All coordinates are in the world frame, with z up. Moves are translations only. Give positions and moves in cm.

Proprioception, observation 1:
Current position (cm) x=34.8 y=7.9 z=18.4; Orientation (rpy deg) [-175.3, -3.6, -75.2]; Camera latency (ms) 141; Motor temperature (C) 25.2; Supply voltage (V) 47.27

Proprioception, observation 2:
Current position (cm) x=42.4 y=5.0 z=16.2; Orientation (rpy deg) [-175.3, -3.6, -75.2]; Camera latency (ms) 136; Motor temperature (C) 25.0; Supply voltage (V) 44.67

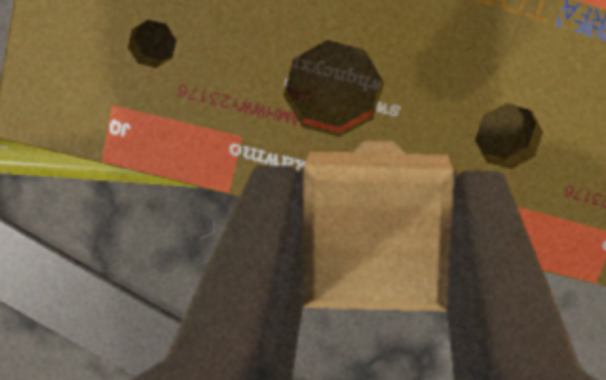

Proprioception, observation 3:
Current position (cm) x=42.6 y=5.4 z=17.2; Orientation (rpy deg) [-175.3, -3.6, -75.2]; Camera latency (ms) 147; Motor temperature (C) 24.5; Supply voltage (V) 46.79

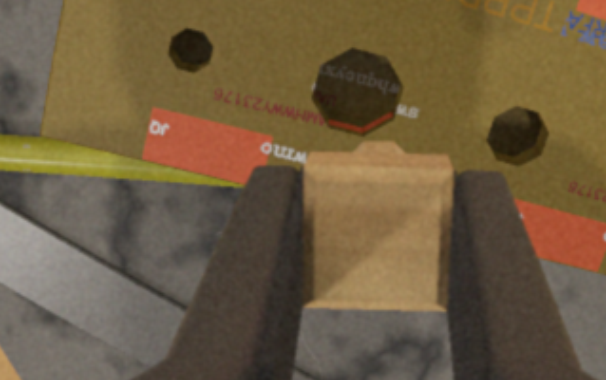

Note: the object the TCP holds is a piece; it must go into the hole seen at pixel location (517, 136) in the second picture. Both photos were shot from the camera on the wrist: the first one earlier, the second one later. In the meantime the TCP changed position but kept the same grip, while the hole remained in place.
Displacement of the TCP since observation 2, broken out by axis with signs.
x=0.2 y=0.4 z=1.0
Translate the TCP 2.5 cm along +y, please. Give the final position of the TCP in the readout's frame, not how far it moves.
x=42.6 y=7.9 z=17.2
